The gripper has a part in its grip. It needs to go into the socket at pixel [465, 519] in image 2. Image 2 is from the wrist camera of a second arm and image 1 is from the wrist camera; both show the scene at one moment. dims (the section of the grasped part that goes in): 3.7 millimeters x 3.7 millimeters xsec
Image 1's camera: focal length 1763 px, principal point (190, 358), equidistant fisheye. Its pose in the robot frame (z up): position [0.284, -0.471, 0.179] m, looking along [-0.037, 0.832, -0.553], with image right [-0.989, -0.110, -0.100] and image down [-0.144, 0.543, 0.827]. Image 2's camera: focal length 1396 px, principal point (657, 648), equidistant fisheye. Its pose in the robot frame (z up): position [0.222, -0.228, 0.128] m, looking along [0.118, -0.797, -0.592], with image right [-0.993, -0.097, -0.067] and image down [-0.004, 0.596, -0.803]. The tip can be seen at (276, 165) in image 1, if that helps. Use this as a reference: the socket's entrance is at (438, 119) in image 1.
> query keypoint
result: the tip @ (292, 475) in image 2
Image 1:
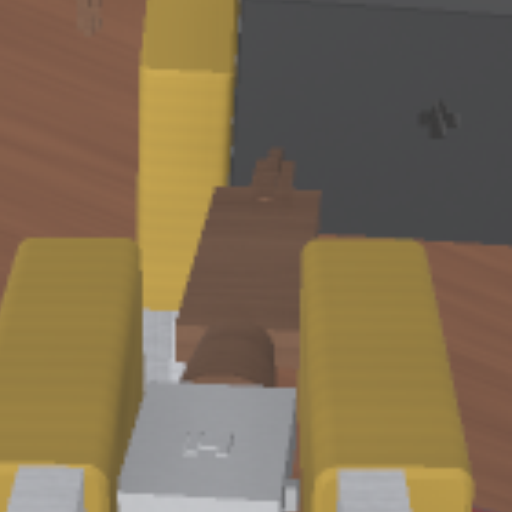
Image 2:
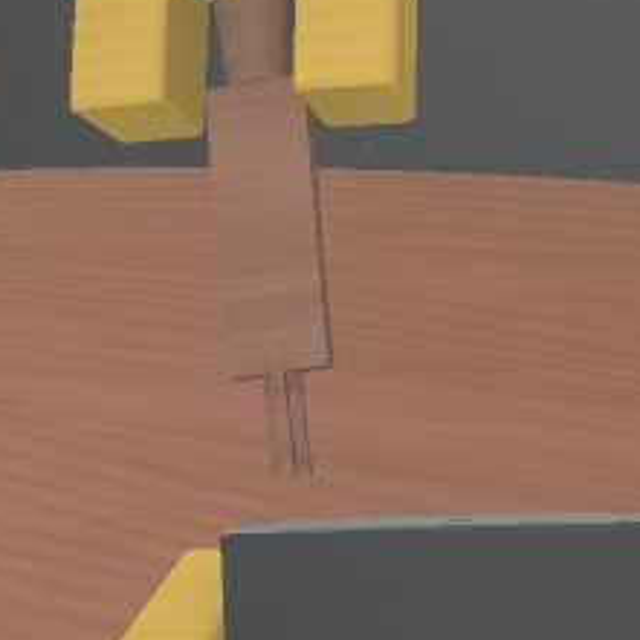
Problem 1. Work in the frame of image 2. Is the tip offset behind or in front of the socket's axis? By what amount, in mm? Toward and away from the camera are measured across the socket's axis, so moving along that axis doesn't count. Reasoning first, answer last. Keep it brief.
Image 2: tip at (292, 475), socket at (465, 519)
Image 1: tip at (276, 165), socket at (438, 119)
Let g be the gap along the axis, d the offset away from image 2's camera, and s the offset to the right in image 2
s ≈ -16.7 mm
In image 2 it looks 4.7 mm out along the axis: 1.0 g + 0.04 d = 4.7
In image 1 it looks 0.0 mm out along the axis: 0.35 g - 0.93 d + 0.13 s = 0.0
Solving: g = 4.7 mm, d = -0.6 mm
Final answer: In front, 0.6 mm

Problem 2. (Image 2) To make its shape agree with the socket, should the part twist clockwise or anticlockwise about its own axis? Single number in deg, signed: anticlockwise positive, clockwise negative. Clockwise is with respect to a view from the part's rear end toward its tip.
-3

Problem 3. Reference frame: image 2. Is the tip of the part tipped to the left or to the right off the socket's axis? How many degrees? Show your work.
Tip at (292, 475)
30 mm back along its center line: (264, 172)
If it were straight, that would be at (291, 170)
The difference has a component of 27.1 px to the left
At about 10.21 px/mm, that's 27.1 / 10.21 = 2.7 mm
Its rear end leans asin(2.7 / 30) = 5° that way, so its tip points to the right
Final answer: Right, 5 deg
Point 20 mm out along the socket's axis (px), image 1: (459, 194)
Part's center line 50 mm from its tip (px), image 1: (222, 415)
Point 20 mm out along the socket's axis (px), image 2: (462, 315)
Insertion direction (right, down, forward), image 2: [0.01, 0.99, 0.13]
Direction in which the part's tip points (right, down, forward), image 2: [0.10, 0.99, 0.14]
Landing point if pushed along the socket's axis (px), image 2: (294, 524)
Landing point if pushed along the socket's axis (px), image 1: (275, 148)

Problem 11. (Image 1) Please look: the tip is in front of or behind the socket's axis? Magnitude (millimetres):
Behind, 0.4 mm

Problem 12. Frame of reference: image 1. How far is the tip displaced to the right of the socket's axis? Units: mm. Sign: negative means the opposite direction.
-16.7

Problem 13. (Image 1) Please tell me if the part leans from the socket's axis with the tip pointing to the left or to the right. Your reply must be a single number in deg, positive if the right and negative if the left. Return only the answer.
5

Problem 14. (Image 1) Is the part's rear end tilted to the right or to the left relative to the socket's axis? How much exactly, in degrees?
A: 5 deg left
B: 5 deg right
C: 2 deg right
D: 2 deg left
A
